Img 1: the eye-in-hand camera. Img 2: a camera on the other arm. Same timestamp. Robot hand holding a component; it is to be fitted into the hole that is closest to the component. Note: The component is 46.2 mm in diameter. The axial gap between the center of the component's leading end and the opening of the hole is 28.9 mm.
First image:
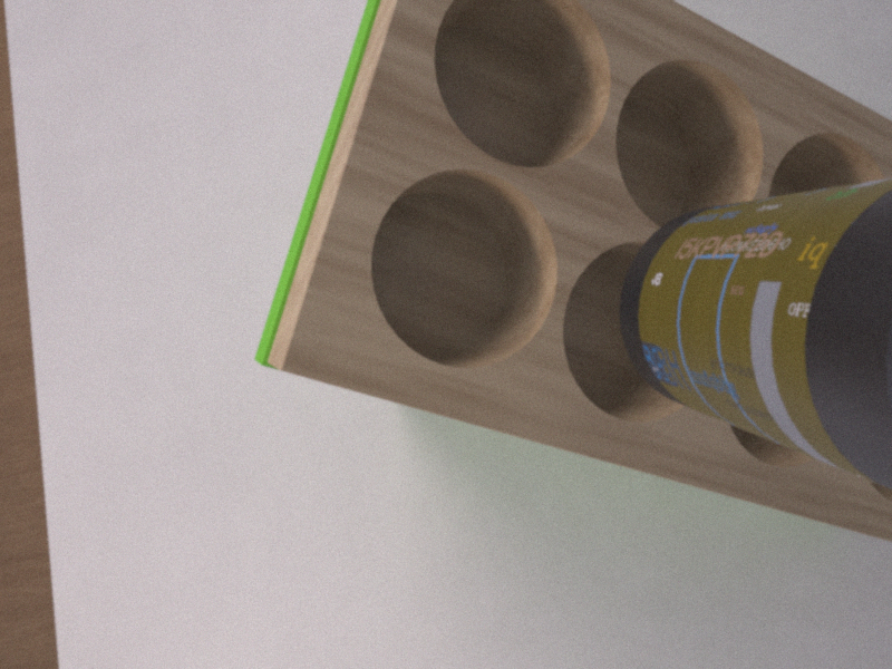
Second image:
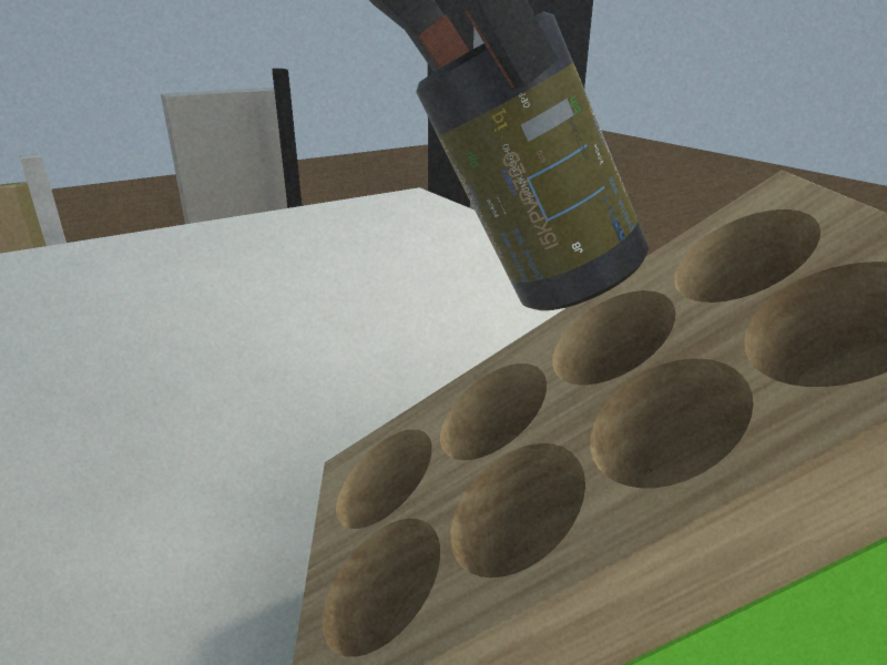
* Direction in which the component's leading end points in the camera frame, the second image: [0.46, 0.83, 0.31]
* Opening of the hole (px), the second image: (610, 335)
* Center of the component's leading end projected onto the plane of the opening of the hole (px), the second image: (622, 336)

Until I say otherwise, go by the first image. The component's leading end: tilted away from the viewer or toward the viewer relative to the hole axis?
Away

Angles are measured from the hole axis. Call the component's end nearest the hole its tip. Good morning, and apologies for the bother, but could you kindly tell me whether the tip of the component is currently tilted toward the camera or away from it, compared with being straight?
Away
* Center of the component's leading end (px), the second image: (584, 277)
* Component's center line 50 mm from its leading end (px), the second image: (522, 142)
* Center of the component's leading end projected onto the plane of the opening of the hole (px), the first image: (637, 311)
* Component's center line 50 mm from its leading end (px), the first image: (874, 327)
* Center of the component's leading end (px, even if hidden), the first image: (710, 308)
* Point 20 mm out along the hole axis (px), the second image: (584, 296)
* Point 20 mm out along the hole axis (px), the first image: (691, 332)

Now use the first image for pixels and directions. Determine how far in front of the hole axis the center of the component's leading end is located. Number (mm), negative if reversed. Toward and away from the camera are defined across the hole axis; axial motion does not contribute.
1.8

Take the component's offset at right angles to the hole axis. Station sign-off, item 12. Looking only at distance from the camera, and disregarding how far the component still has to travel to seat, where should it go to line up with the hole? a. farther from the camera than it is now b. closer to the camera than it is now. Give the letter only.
a
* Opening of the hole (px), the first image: (643, 331)

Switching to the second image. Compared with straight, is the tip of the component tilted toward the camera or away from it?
The tip is tilted 8° toward the camera.
